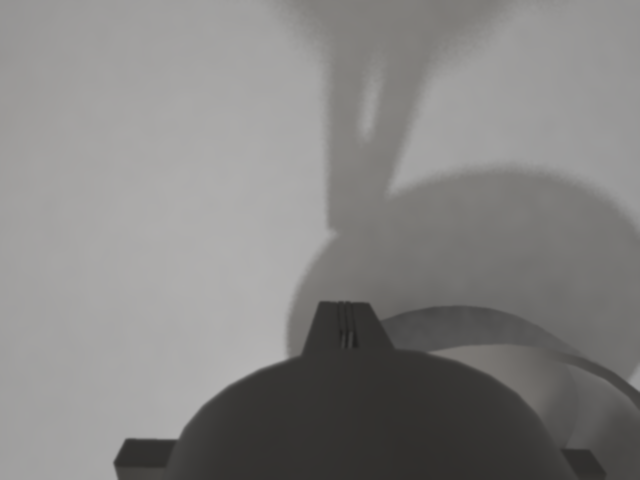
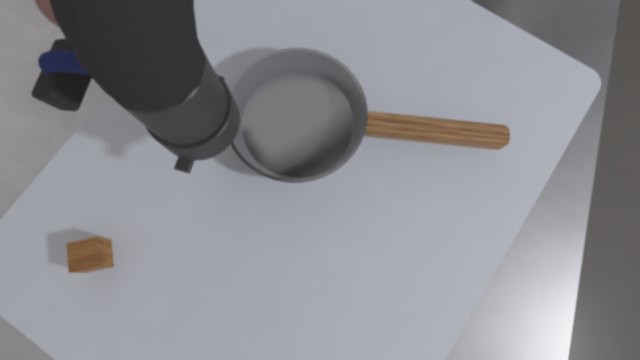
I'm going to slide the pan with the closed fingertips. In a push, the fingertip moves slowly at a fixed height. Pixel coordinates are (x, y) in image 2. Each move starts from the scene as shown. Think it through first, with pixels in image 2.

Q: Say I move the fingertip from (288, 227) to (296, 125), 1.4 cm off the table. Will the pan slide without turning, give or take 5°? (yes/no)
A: Center of mass: (309, 121)
Looking along the push, its line passes 1.3 cm left of the center of mass.
Pushing on the left turns it clockwise.
Answer: no

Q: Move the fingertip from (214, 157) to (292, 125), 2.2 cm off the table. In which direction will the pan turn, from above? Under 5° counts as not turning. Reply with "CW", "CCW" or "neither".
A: Center of mass: (309, 121)
The line of the push goes through the center of mass.
That leaves almost no lever to turn it.
Answer: neither
